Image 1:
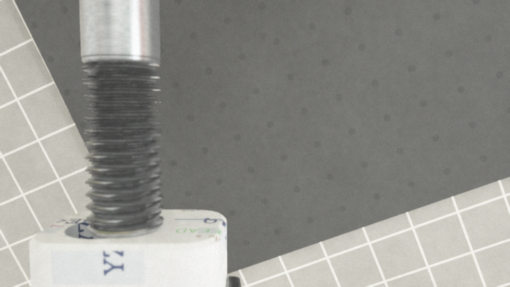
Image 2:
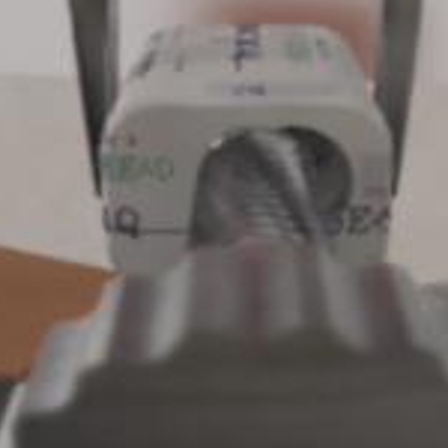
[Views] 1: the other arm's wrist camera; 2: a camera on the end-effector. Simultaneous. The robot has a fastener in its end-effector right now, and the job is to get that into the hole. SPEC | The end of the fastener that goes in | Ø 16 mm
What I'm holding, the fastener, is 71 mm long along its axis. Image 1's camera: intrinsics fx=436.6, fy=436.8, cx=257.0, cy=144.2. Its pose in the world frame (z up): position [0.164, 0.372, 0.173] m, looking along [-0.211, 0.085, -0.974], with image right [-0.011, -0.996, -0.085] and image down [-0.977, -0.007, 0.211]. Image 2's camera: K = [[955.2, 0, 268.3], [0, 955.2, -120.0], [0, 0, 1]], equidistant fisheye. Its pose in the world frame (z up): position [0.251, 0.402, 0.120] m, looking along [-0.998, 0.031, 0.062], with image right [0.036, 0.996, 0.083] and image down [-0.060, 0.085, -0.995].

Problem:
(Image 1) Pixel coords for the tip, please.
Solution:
(126, 228)
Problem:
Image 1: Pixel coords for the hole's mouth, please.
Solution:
(106, 227)
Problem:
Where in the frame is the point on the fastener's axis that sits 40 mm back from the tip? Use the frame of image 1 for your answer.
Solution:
(121, 37)
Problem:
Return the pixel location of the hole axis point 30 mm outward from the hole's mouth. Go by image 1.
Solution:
(102, 87)
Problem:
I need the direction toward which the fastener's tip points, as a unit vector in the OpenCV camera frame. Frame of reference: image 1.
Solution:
[0.00, 1.00, 0.09]
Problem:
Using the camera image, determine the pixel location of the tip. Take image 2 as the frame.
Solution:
(256, 179)
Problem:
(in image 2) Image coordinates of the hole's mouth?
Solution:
(290, 184)
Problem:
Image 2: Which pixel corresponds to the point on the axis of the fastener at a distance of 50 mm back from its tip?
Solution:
(264, 393)
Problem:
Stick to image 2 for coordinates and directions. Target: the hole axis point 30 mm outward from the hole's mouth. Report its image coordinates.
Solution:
(304, 291)
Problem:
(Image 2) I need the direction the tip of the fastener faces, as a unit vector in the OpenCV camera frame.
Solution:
[-0.03, -0.07, 1.00]
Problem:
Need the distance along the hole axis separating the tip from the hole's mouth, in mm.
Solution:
0.2 mm
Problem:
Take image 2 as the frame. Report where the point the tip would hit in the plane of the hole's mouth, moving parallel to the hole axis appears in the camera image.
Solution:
(256, 179)
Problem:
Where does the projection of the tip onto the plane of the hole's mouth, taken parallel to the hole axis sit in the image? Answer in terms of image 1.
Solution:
(126, 228)
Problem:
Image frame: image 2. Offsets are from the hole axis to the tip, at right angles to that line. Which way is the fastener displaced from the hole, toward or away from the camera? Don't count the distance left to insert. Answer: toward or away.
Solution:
toward
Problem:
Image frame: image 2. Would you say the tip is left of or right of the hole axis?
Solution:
left
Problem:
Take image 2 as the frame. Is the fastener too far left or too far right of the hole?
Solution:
left
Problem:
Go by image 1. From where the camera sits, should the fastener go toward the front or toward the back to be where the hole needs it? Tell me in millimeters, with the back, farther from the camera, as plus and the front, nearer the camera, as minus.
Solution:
+2.2 mm
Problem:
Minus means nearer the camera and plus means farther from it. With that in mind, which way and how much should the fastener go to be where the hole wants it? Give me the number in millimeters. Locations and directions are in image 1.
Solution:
+2.2 mm
